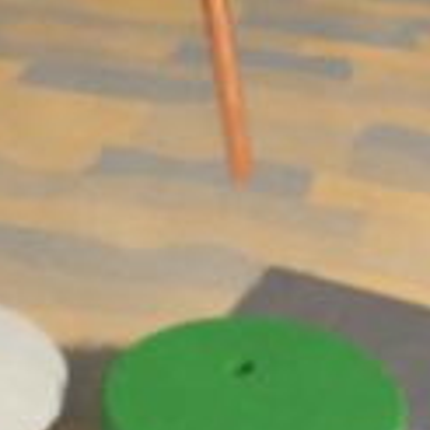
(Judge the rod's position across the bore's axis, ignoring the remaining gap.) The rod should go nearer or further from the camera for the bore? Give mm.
Further, 2 mm.
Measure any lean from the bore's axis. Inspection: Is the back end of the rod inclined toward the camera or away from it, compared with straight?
The back end is inclined 12° toward the camera.
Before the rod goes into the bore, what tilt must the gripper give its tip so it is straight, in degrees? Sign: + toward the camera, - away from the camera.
+12°
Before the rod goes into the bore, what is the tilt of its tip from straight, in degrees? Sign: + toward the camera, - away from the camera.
-12°
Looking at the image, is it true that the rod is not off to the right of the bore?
Yes
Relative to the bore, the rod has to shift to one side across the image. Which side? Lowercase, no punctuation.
right
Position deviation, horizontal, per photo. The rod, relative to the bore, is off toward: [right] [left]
Left
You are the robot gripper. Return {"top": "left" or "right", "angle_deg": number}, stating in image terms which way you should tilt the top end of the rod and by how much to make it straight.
{"top": "right", "angle_deg": 10}
